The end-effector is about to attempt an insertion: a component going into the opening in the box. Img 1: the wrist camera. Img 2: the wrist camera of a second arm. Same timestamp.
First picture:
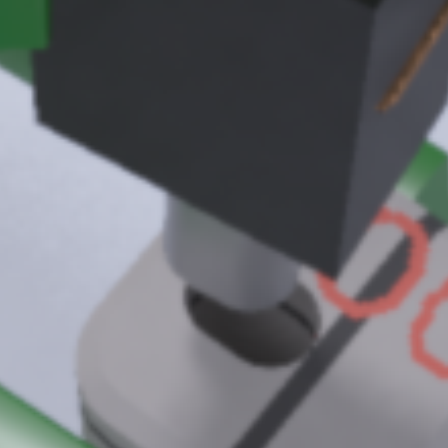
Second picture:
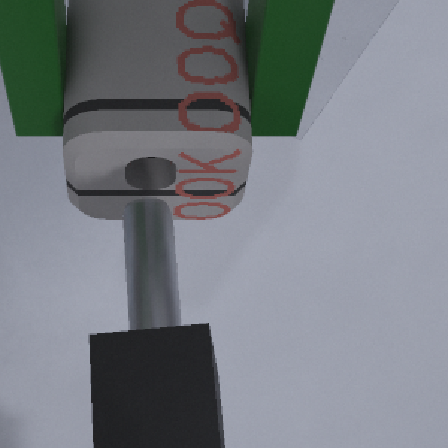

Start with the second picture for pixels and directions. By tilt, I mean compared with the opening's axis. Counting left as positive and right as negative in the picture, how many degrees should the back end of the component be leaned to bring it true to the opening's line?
3°
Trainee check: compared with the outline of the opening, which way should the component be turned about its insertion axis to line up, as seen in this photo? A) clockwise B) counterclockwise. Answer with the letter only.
A
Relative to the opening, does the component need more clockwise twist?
Yes.
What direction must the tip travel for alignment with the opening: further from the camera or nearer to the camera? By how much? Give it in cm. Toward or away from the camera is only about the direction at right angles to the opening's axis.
0.1 cm further
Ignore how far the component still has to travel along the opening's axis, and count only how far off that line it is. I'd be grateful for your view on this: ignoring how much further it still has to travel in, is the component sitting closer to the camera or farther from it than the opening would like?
closer
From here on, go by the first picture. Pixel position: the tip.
[230, 262]
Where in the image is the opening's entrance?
[252, 307]
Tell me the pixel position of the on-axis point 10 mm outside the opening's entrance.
[254, 246]
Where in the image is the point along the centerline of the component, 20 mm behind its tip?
[242, 107]
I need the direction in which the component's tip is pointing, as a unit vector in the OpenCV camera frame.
[0.00, 0.48, 0.88]
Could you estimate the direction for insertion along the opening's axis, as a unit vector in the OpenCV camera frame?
[0.02, 0.43, 0.90]
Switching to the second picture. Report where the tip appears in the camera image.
[147, 211]
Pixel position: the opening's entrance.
[150, 173]
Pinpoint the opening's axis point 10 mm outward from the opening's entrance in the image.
[151, 242]
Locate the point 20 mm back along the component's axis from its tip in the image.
[157, 360]
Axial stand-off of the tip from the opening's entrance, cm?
0.6 cm
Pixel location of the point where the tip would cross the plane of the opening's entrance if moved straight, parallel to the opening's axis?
[147, 168]
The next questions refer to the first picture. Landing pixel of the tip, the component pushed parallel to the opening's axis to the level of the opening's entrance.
[229, 300]
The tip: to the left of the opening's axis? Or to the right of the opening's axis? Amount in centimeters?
0.1 cm left
